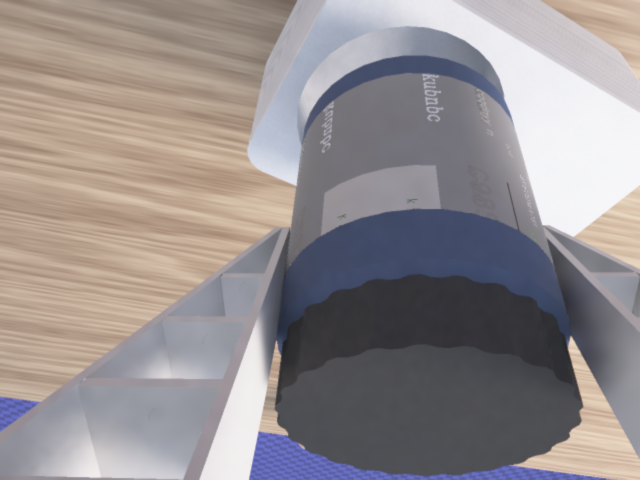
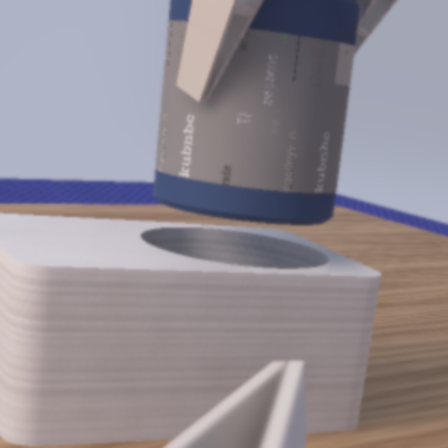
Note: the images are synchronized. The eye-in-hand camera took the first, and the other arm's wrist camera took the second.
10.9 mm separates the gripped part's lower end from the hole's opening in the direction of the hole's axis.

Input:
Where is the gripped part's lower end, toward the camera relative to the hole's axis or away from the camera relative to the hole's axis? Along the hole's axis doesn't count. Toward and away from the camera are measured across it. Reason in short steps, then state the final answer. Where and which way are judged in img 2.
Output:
Img 2: leading end at (243, 211), hole at (235, 246)
Img 1: leading end at (405, 144), hole at (399, 125)
Let g be the gap along the axis, d the offset away from img 2's camera, and s the offset to the right in img 2
s ≈ 0.9 mm
In img 2 it looks 10.5 mm out along the axis: 0.98 g + 0.18 d = 10.5
In img 1 it looks 1.1 mm across the axis (right is positive): -0.9 d - 0.43 s = 1.1
Solving: g = 11.0 mm, d = -1.7 mm
=> Toward
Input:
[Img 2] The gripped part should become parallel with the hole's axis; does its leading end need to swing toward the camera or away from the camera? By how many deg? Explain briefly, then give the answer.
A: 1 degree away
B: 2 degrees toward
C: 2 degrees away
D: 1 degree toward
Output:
If it were straight, the gripped part would be seen about 82° from end-on
It's seen about 84° from end-on
Its rear end leans 84 - 82 = 2° away from the camera, so its leading end points toward the camera
=> C
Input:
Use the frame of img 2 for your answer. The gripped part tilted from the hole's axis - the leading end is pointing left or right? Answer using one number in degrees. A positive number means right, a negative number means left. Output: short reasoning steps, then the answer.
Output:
Leading end at (243, 211)
50 mm back along its center line: (262, 32)
If it were straight, that would be at (265, 32)
The difference has a component of 2.3 px left
At about 3.61 px/mm, that's 2.3 / 3.61 = 0.6 mm
Its rear end leans asin(0.6 / 50) = 1° that way, so its leading end points right
=> 1
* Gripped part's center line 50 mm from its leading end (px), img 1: (415, 305)
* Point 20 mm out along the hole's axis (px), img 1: (403, 172)
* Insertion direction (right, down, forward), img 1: [0.04, -0.72, 0.69]
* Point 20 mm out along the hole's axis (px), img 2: (243, 178)
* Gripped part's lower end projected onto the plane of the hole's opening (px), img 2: (238, 248)
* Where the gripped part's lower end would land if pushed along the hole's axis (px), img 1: (402, 120)
